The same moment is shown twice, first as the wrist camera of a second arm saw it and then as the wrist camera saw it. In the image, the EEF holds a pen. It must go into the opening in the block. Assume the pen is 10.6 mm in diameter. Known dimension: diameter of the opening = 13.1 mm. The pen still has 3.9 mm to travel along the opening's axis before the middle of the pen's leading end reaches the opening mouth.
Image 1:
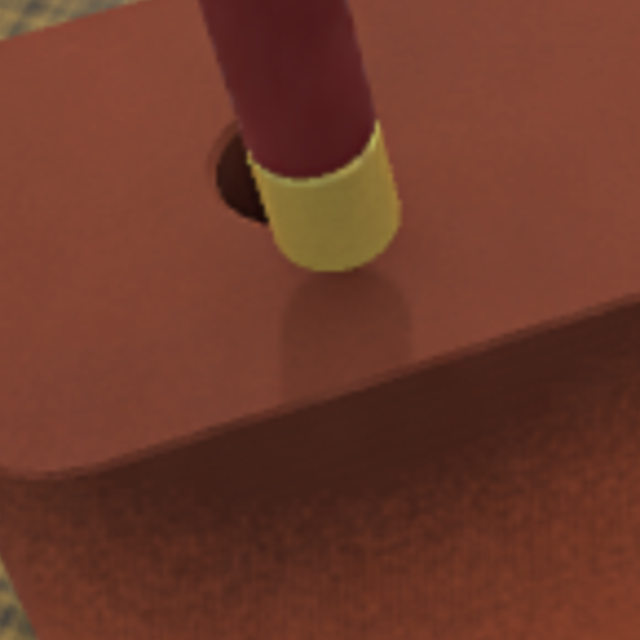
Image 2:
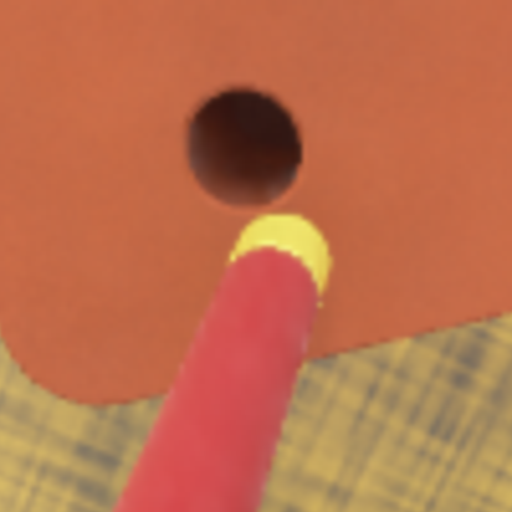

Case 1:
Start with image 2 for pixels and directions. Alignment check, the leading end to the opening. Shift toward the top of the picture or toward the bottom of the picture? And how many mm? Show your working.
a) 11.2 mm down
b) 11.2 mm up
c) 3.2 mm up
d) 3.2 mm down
Leading end at [283, 257], opening at [243, 151]
Gap along the axis ≈ 3.9 mm
Pushed straight in, it lands at [286, 250]
Its miss has a component of 99.3 px toward the bottom of the picture
Scale that way ≈ 8.89 px/mm
Offset = 99.3 / 8.89 = 11.2 mm
=> b
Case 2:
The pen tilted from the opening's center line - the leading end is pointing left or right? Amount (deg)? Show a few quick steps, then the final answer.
Leading end at [283, 257]
50 mm back along its center line: [221, 422]
If it were straight, that would be at [233, 385]
The difference has a component of 14.3 px left
At about 11.3 px/mm, that's 14.3 / 11.3 = 1.3 mm
Its rear end leans asin(1.3 / 50) = 1° that way, so its leading end points right
=> 1 deg right
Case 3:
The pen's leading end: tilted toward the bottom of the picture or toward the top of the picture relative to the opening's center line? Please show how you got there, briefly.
Leading end at [283, 257]
50 mm back along its center line: [221, 422]
If it were straight, that would be at [233, 385]
The difference has a component of 37.2 px toward the bottom of the picture
At about 10.92 px/mm, that's 37.2 / 10.92 = 3.4 mm
Its rear end leans asin(3.4 / 50) = 4° that way, so its leading end points toward the top of the picture
=> up
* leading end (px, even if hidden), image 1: [338, 225]
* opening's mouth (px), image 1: [289, 161]
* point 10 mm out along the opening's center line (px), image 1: [270, 82]
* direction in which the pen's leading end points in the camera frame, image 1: [0.08, 0.57, 0.82]
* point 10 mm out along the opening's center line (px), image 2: [233, 166]
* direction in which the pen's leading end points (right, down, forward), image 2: [0.02, -0.49, 0.87]
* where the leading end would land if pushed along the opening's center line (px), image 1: [345, 255]
